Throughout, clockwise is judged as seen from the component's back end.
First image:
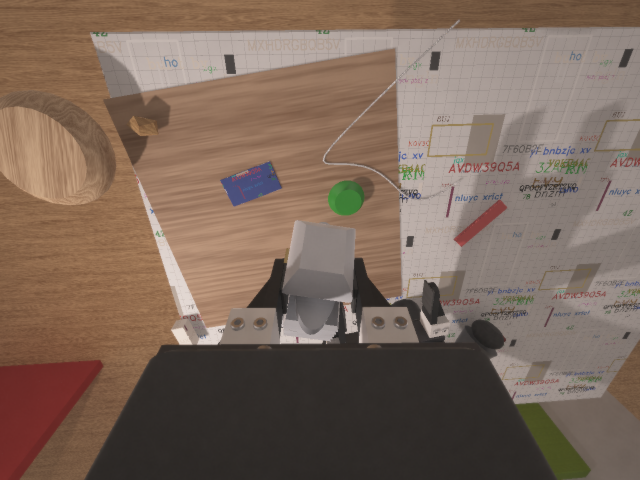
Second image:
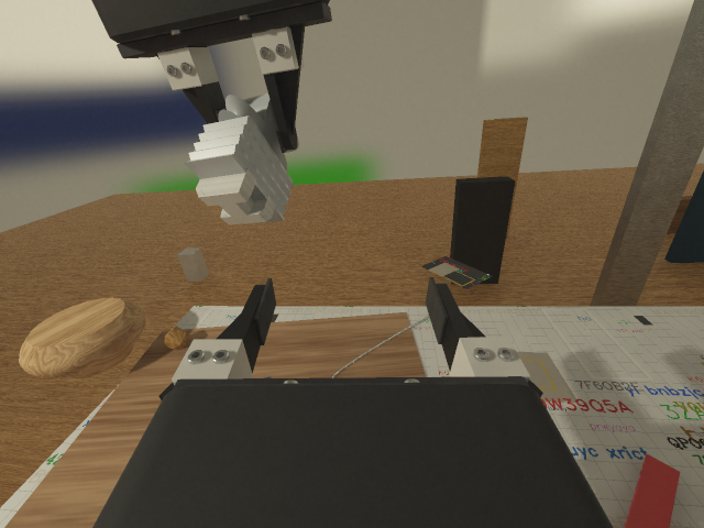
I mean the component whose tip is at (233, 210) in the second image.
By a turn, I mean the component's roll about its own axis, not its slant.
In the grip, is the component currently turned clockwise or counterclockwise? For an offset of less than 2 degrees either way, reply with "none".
clockwise
